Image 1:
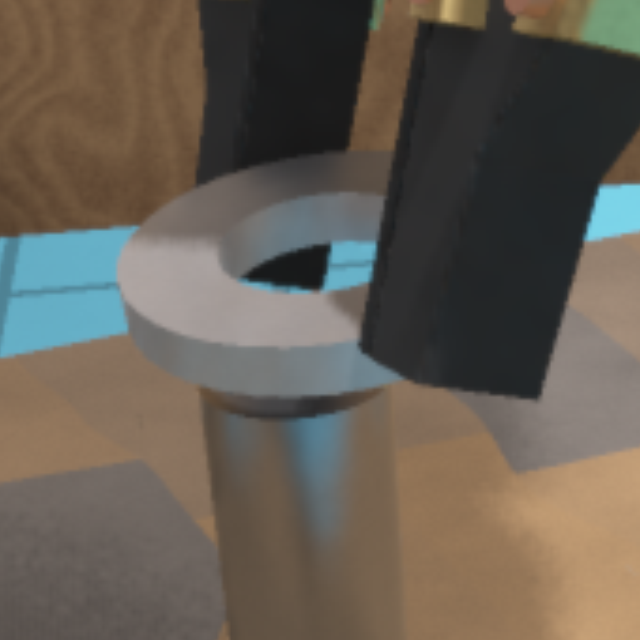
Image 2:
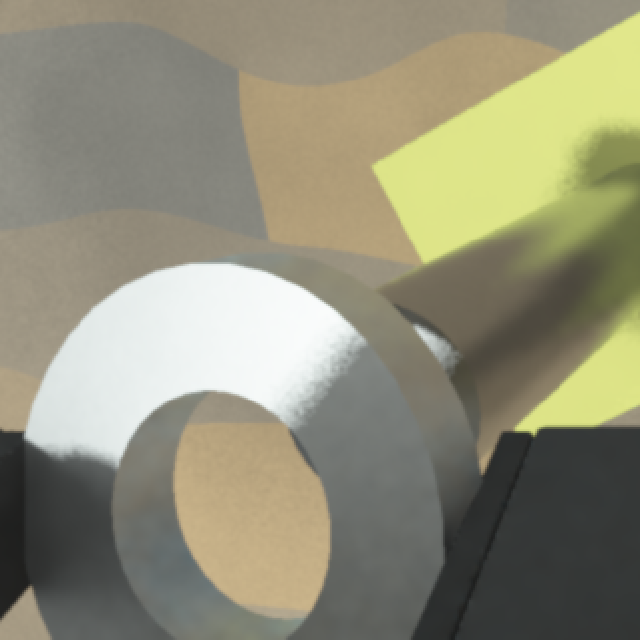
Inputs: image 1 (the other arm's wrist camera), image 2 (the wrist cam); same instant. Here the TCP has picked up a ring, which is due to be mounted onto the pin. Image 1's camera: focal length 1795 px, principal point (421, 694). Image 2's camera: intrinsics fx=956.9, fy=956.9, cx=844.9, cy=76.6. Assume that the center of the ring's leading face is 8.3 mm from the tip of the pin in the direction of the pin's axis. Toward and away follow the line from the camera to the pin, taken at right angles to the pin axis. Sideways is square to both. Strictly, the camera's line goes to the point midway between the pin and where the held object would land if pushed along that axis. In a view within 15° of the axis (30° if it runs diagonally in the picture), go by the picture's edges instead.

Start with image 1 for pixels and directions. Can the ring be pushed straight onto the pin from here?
No. Swing the ring's rear end 4 degrees right and 6 degrees away from the camera, pivoting on its leading end. Shift the ring 3.6 mm left and 1.6 mm away from the camera. Then push it straight on.
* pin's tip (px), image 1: (295, 377)
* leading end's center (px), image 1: (330, 290)
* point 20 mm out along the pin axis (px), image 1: (274, 150)
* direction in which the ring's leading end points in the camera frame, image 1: [0.10, 0.75, 0.65]
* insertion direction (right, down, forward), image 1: [0.05, 0.83, 0.56]
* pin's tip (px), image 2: (380, 406)
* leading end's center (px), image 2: (274, 493)
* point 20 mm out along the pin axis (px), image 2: (165, 554)
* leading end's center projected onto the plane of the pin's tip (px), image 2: (350, 439)
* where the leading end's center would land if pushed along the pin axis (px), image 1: (337, 381)
